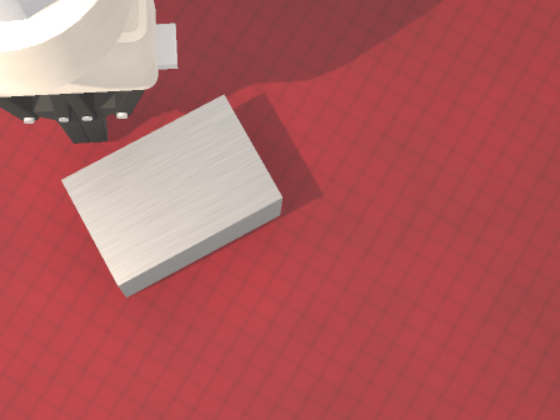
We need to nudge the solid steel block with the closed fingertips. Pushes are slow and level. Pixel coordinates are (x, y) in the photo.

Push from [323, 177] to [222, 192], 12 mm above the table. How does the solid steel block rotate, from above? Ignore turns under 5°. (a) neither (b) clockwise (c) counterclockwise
a

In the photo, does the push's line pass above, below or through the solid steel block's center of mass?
Through it

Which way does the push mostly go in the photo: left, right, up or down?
left
